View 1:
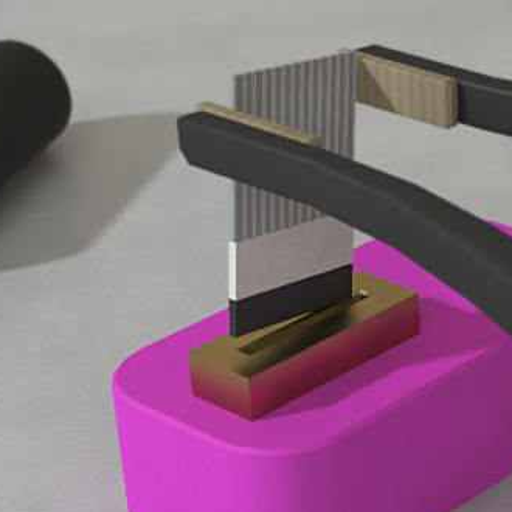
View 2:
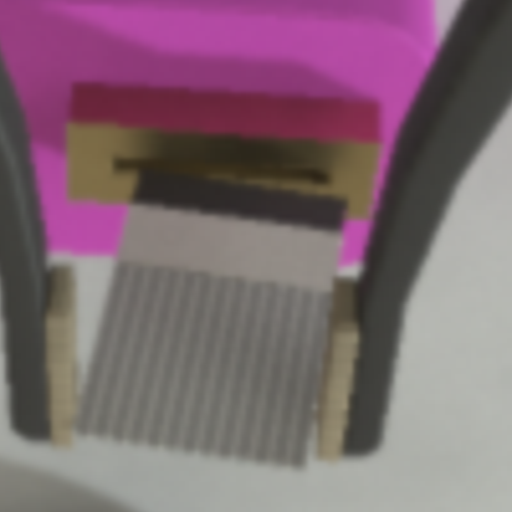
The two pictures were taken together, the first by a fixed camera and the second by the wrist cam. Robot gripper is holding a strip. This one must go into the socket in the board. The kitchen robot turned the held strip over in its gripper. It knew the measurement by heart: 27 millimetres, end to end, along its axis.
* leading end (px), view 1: (292, 316)
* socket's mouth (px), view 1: (306, 321)
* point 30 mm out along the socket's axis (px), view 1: (286, 45)
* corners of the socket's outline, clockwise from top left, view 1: (239, 349), (359, 290), (369, 294), (249, 354)
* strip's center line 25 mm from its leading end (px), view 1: (295, 79)
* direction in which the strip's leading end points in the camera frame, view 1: [-0.07, 0.90, 0.42]
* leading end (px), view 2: (243, 186)
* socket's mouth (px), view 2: (222, 173)
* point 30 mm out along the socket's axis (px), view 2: (209, 475)
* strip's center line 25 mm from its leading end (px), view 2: (191, 434)
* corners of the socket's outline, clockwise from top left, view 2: (113, 159), (331, 173), (329, 186), (113, 172)
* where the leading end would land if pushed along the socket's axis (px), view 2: (243, 176)
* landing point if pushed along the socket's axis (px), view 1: (293, 326)

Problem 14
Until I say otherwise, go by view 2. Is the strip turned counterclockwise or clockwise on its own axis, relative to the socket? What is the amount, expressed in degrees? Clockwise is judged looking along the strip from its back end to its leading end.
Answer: counterclockwise, 1°

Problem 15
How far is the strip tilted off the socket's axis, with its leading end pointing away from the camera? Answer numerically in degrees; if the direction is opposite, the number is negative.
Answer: -1

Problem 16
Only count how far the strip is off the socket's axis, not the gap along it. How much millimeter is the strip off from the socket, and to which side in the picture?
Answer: 2 mm to the right

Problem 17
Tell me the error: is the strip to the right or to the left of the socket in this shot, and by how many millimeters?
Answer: To the right, 2 millimeters

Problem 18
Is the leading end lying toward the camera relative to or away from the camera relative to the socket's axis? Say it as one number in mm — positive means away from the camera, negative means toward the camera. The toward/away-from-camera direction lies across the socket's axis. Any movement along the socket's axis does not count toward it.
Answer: 0

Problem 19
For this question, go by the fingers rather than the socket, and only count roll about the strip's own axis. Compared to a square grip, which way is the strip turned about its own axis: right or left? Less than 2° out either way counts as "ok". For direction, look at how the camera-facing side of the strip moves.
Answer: ok

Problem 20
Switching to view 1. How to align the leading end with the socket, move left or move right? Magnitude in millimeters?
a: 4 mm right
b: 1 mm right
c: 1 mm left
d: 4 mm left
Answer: b
